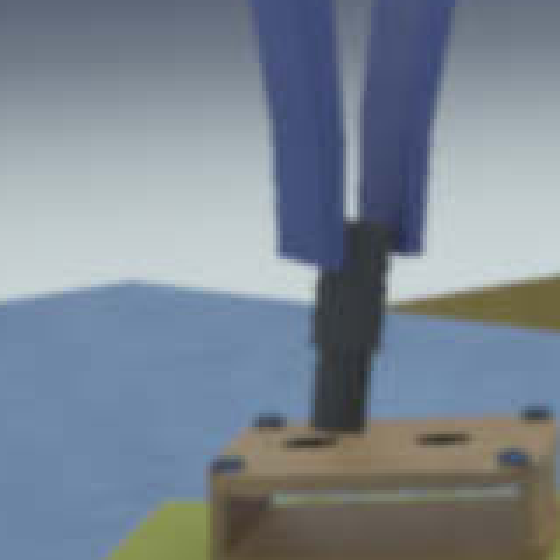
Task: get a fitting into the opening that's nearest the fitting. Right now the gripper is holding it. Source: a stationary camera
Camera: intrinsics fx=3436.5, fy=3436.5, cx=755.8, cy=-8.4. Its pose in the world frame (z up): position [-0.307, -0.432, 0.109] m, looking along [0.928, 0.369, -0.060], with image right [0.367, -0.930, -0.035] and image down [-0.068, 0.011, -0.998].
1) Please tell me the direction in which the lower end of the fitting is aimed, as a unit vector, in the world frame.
[-0.16, 0.08, -0.98]

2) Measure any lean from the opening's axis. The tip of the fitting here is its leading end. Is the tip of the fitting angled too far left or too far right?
Too far left

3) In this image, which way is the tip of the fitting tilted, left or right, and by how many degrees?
Left, 8 degrees

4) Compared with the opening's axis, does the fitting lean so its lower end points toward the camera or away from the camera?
Toward

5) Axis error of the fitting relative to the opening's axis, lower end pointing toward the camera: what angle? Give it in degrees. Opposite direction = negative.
+6

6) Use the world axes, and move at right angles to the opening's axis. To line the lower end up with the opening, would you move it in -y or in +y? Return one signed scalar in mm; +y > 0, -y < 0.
+2.6

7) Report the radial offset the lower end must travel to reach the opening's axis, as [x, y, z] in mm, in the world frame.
[-6.3, 2.6, 0.0]

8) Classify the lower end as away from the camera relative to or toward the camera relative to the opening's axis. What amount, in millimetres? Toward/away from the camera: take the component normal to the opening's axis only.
Unclear from this view: probably between 1.0 mm toward and 15.0 mm away. A closer look or another angle would help.

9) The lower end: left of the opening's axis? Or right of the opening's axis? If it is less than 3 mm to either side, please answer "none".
Right

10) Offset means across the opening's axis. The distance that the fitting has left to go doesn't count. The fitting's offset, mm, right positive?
5.4 mm
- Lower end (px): (337, 431)
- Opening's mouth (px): (310, 442)
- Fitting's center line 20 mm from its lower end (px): (347, 331)
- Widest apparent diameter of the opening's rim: 58 px
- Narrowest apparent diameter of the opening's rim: 11 px
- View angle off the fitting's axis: 86°
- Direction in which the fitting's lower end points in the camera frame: [-0.09, 0.99, -0.06]
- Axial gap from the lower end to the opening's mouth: 1.1 mm
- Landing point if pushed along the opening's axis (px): (337, 437)
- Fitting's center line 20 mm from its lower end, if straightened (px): (332, 332)
